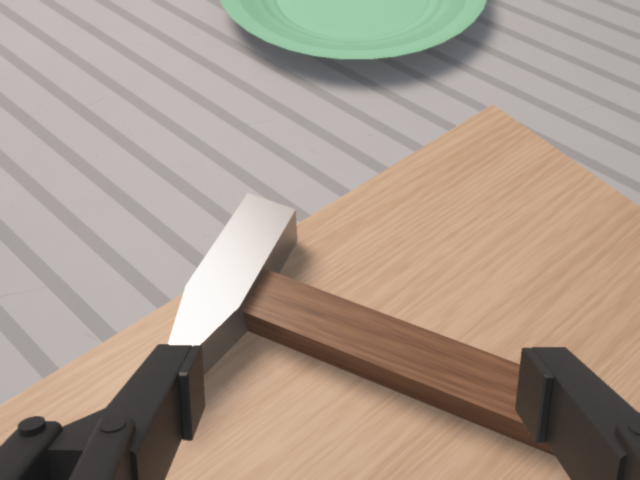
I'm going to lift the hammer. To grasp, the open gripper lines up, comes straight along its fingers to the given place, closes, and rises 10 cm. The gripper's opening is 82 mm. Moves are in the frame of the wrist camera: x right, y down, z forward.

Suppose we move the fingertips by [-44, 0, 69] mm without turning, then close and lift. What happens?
The fingers miss it, and close on air.

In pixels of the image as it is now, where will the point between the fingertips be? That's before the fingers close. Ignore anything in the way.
[235, 331]

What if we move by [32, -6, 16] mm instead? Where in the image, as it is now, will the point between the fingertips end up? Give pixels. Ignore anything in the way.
[466, 342]
